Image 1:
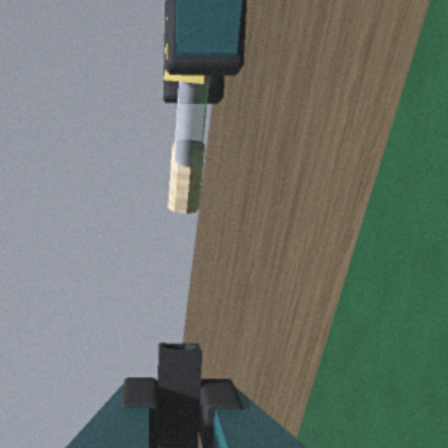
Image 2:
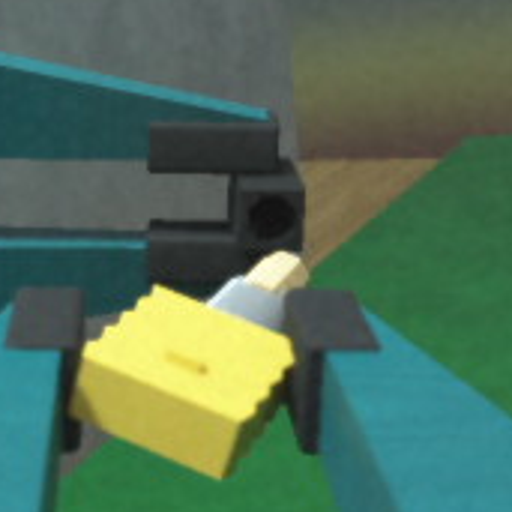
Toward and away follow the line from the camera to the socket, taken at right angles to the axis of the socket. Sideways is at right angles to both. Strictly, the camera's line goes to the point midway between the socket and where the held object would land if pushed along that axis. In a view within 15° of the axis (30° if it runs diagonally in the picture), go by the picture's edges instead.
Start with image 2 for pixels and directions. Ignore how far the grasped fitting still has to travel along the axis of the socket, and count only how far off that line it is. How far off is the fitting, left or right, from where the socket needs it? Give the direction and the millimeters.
1.3 mm left
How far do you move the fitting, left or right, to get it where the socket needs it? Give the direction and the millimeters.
1.3 mm right
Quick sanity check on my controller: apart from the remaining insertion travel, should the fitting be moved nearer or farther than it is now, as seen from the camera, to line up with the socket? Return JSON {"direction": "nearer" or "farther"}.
{"direction": "farther"}
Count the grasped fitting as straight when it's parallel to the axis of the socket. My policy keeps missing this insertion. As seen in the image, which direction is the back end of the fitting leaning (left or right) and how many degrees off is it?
Left, 20.5 degrees
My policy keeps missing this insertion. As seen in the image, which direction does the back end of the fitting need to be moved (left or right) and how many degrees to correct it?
Right, 20.5 degrees
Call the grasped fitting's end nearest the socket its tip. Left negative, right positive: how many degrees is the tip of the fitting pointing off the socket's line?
20.5°
